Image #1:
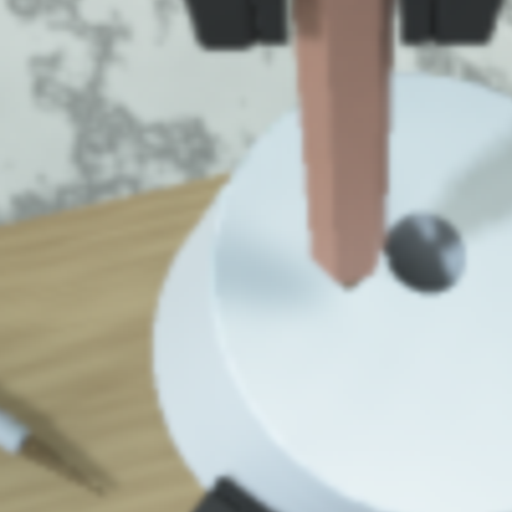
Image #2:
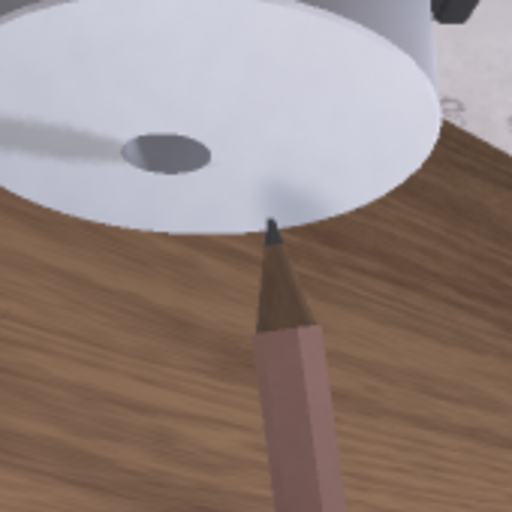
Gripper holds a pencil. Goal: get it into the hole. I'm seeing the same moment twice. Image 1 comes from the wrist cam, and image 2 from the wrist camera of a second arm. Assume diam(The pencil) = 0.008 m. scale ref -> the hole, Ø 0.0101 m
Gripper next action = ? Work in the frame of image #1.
Swing the pencil's tail end 17.5° to the right, pivoting on its leading end. Shift the pencil 11 mm to the right and 7 mm toward the top of the picture. Then push it straight in.
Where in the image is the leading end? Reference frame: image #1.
(348, 288)
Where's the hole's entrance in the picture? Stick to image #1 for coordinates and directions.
(425, 253)
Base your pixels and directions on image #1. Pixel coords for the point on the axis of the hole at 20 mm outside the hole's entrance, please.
(488, 195)
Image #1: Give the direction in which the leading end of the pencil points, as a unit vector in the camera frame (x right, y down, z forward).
[-0.01, 0.45, 0.89]
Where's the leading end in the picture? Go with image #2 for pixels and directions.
(270, 218)
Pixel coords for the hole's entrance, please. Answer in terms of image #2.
(166, 154)
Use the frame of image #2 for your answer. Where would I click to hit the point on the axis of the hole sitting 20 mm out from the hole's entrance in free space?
(155, 326)
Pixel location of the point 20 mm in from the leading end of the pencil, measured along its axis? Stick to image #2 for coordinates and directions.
(294, 393)
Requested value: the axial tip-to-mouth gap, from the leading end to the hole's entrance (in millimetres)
5
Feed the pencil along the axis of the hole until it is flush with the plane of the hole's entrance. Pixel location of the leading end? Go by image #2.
(270, 177)
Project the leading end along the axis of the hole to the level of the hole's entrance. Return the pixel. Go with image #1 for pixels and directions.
(335, 301)
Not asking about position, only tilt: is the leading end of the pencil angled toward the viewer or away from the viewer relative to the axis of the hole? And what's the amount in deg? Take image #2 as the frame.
14.9° toward
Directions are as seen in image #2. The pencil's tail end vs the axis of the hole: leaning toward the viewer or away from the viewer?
Away
